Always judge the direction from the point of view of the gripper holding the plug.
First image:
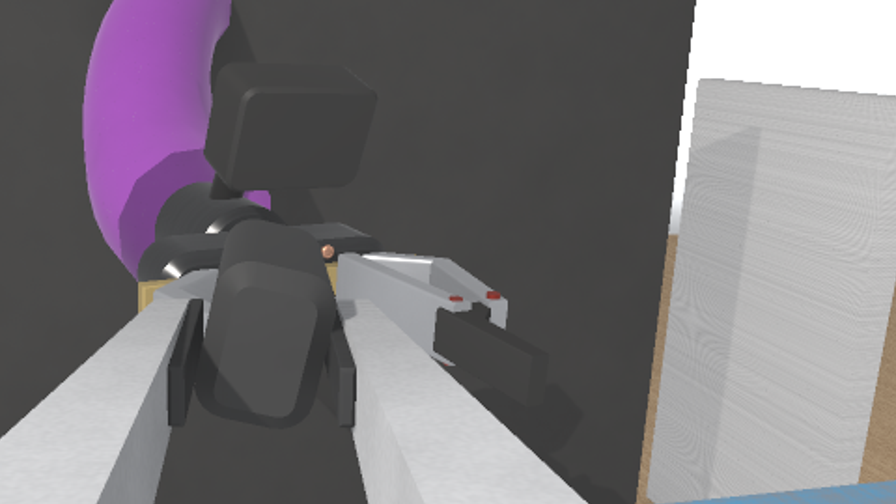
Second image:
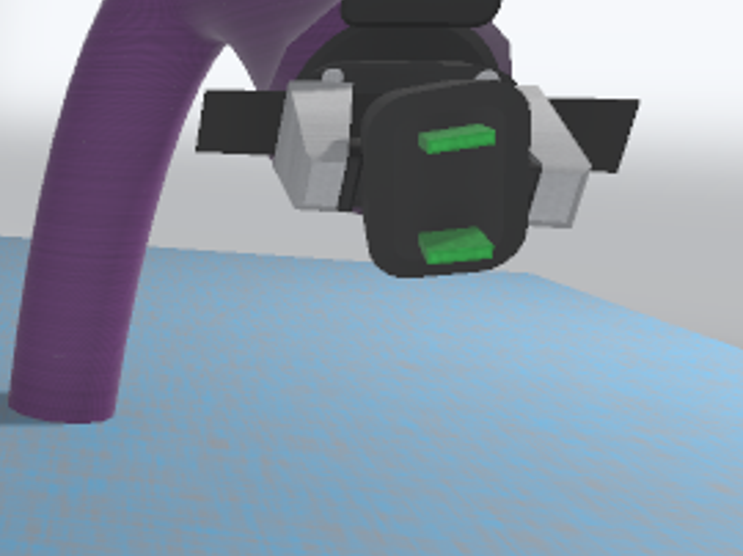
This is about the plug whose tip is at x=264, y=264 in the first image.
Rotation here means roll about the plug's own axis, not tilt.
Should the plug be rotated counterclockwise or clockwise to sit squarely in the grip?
Counterclockwise
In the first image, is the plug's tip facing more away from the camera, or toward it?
Away
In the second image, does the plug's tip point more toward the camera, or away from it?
Toward
